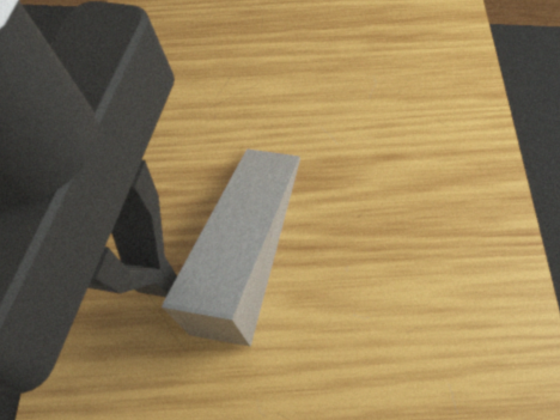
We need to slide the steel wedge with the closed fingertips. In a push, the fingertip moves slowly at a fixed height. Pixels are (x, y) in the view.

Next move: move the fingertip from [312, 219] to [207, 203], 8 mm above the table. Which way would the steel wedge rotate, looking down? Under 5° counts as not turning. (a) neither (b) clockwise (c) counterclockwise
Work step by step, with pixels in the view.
In the view, it goes mostly left.
The center of mass is at [235, 256]. Projected to the push's height, it's at [238, 262].
The push's line passes above the center of mass.
Pushing left, above the center of mass, turns it counterclockwise.
Answer: c
